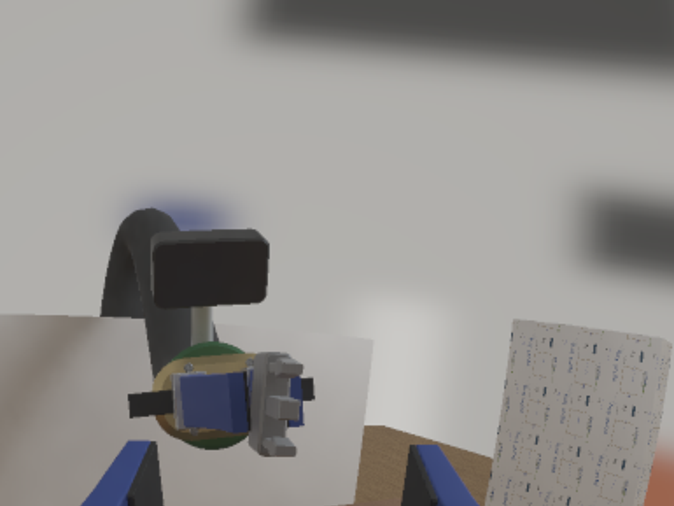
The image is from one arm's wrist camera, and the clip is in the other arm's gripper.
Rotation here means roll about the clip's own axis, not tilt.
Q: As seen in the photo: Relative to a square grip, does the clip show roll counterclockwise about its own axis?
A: no

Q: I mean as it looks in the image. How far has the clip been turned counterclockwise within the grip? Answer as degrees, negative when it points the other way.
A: -8

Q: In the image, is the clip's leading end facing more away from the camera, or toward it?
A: toward

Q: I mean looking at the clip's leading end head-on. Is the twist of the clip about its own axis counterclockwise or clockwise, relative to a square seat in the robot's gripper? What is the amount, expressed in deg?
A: clockwise, 8 deg

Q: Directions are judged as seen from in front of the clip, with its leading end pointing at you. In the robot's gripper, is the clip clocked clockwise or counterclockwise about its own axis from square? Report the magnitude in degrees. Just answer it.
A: clockwise, 8 deg
